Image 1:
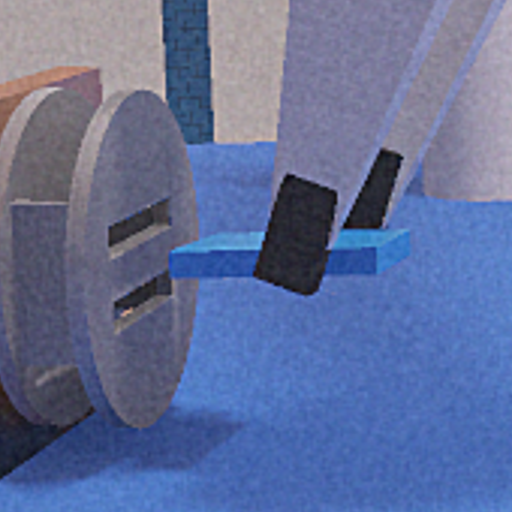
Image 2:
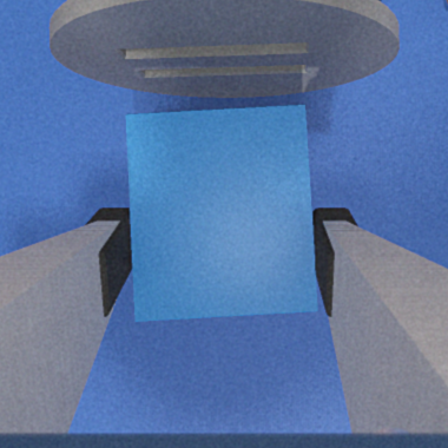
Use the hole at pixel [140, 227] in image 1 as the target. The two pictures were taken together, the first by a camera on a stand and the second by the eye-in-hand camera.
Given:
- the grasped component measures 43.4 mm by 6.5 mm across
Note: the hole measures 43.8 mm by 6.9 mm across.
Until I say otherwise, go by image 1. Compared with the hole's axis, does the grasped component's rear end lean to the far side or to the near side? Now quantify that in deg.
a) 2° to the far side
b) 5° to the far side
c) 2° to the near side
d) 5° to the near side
a
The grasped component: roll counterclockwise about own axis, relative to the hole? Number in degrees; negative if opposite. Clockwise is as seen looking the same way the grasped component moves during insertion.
-5
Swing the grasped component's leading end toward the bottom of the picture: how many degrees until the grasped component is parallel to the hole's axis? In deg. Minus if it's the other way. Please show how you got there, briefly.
Leading end at [193, 255]
30 mm back along its center line: [314, 252]
If it were straight, that would be at [313, 258]
The difference has a component of 5.2 px toward the top of the picture
At about 4.08 px/mm, that's 5.2 / 4.08 = 1.3 mm
Its rear end leans asin(1.3 / 30) = 2° that way, so its leading end points toward the bottom of the picture
So: -2
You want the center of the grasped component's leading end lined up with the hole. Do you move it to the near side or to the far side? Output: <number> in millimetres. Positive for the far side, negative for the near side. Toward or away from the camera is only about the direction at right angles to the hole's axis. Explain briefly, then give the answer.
Image 1: leading end at [193, 255], hole at [140, 227]
Image 2: leading end at [216, 112], hole at [212, 51]
Let g be the gap along the axis, d the offset away from image 1's camera, and s the offset downward in image 1
s ≈ 6.7 mm
In image 1 it looks 12.7 mm out along the axis: 0.94 g + 0.33 d = 12.7
In image 2 it looks 0.8 mm across the axis (right is positive): 1.0 d - 0.05 s = 0.8
Solving: g = 13.1 mm, d = 1.1 mm
So: -1.1
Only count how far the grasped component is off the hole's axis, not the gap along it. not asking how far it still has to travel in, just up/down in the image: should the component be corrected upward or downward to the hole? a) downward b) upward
b
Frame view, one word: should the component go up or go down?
up
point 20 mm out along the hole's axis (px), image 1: [220, 228]
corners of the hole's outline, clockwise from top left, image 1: [108, 229], [169, 198], [170, 225], [110, 257]
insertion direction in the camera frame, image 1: [-1.00, -0.03, 0.09]
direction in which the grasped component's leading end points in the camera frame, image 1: [-1.00, 0.02, 0.05]
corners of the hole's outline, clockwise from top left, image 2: [117, 50], [306, 43], [305, 52], [126, 58]
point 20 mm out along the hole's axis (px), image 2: [213, 135]
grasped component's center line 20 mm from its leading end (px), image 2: [220, 192]
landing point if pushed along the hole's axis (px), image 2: [215, 59]
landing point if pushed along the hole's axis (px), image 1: [142, 254]
